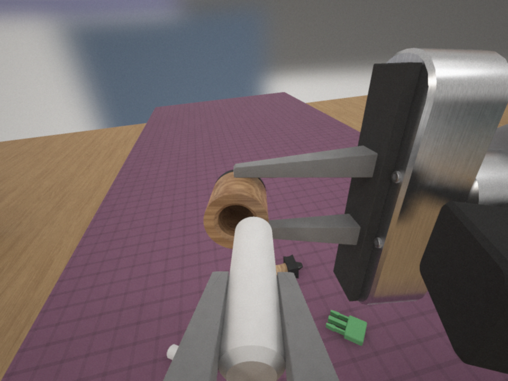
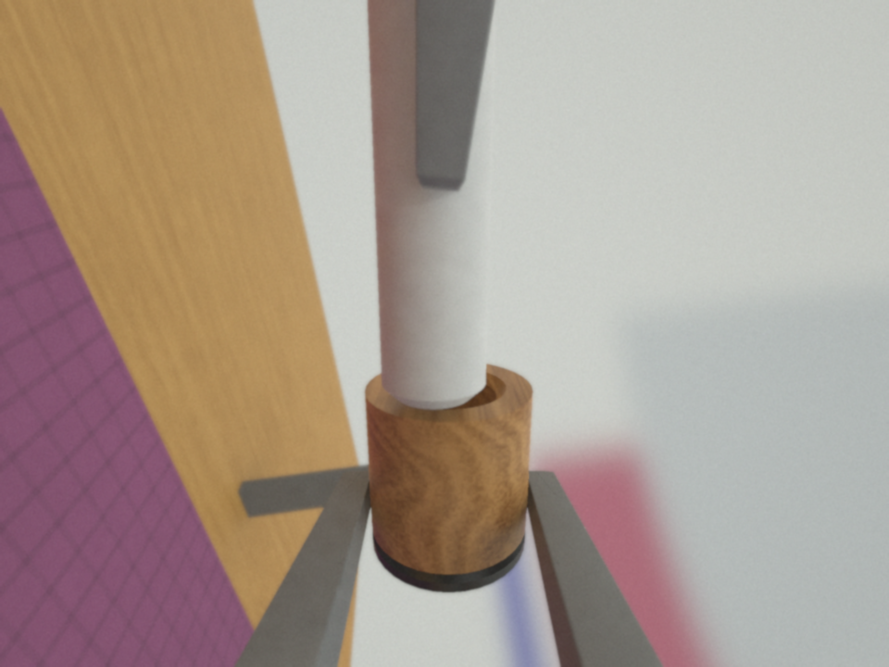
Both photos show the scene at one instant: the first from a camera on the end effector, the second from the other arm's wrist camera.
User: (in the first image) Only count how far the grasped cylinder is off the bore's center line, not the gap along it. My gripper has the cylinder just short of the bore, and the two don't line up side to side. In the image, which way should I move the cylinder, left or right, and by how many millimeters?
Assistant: Left, 7.3 mm
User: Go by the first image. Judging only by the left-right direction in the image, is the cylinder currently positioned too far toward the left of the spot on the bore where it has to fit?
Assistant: No
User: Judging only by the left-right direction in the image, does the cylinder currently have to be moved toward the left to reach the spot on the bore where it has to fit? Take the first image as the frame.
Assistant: Yes
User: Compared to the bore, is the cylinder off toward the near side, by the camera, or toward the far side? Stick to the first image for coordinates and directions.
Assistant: Toward the far side, 1.7 mm.
